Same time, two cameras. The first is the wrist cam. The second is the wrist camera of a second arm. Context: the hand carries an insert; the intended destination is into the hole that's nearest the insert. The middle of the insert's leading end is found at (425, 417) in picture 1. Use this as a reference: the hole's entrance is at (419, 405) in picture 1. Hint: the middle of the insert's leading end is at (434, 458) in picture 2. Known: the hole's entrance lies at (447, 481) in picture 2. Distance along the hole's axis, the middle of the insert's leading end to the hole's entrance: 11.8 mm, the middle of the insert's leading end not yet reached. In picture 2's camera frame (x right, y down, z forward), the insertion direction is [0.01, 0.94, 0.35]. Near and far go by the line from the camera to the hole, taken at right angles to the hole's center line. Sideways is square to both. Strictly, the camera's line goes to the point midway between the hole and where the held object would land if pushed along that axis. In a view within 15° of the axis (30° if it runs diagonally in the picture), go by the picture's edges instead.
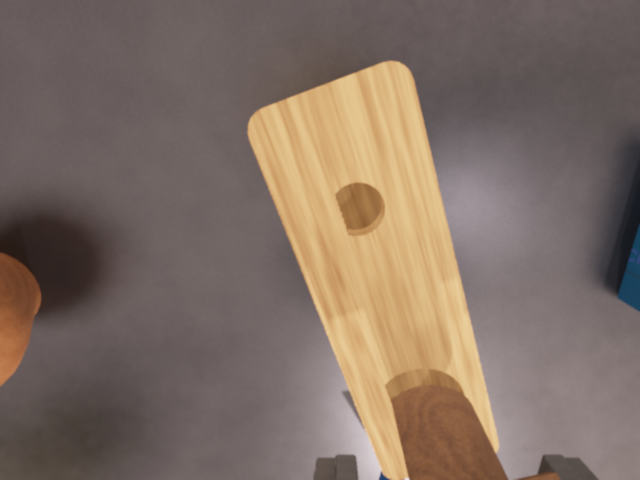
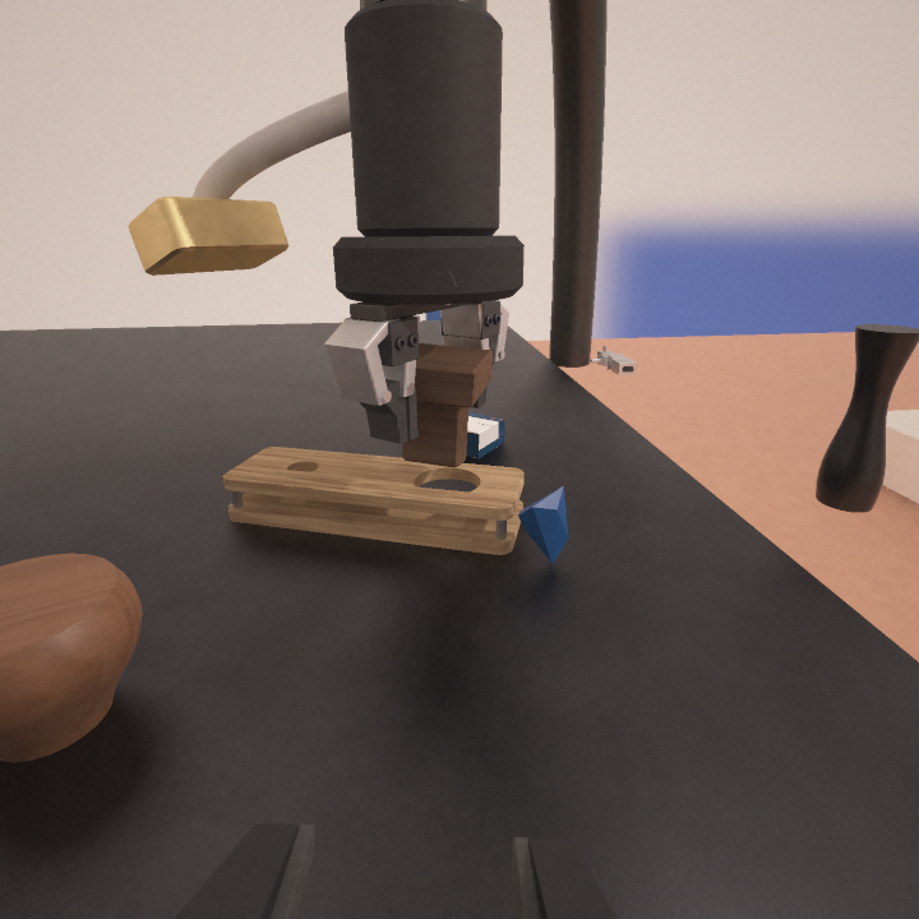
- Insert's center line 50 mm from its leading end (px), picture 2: (437, 358)
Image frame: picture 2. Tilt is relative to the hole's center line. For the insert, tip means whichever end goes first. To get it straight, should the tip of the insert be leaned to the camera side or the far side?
Lean it 2.0° to the camera side.
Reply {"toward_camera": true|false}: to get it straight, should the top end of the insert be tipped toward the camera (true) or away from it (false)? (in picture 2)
{"toward_camera": false}
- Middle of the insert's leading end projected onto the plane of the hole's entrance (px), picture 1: (416, 391)
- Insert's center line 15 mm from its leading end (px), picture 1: (440, 461)
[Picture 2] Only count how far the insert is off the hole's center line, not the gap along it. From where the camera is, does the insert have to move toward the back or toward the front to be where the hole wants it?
front
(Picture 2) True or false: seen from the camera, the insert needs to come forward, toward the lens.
True
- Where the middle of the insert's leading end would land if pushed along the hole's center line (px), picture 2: (434, 479)
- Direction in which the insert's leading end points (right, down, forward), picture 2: [-0.04, 0.92, 0.38]
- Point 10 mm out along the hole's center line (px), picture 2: (446, 462)
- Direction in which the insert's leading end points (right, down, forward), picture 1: [0.00, -0.39, 0.92]
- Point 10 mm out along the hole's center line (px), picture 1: (427, 427)
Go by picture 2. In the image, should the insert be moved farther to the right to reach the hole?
Yes
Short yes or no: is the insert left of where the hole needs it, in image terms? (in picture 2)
Yes
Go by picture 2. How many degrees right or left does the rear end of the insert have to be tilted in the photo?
2.9° left.
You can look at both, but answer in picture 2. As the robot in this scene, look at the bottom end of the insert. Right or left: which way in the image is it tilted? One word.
left
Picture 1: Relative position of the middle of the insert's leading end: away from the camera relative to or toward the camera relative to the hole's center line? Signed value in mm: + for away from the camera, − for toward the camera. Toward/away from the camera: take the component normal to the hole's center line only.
-6.5
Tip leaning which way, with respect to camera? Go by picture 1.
Toward the camera.
